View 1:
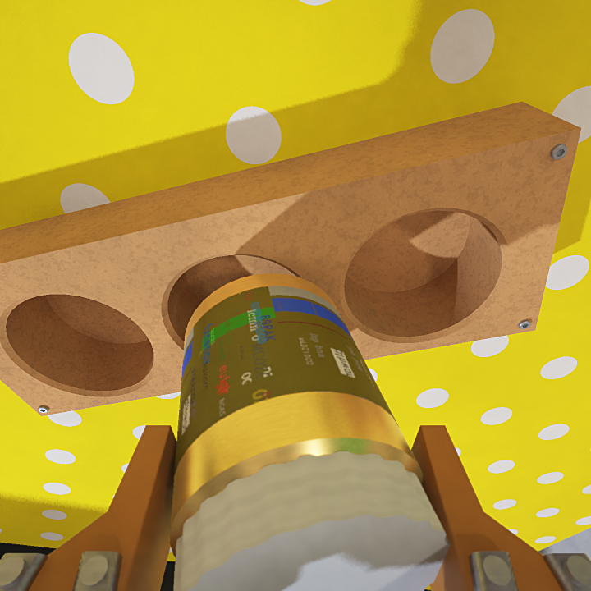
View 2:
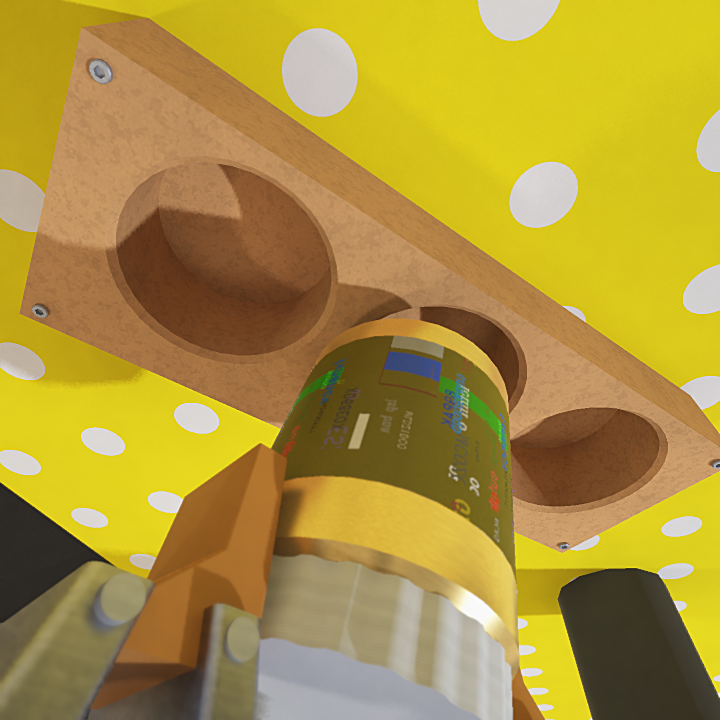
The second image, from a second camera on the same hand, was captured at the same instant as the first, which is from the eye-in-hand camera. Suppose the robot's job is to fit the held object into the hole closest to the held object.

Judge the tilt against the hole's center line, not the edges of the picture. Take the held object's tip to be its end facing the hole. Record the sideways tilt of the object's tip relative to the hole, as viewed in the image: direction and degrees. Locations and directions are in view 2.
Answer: Right, 11°

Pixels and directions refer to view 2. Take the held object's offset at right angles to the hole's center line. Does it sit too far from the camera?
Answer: No.

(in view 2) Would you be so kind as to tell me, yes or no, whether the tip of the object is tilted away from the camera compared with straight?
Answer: Yes

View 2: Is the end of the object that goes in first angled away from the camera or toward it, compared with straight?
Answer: away

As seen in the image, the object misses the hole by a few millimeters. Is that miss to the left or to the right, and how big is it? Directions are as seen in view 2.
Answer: To the left, 7.1 mm

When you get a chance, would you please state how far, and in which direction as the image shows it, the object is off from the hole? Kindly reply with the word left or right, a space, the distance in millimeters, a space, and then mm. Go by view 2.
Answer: left 7.1 mm
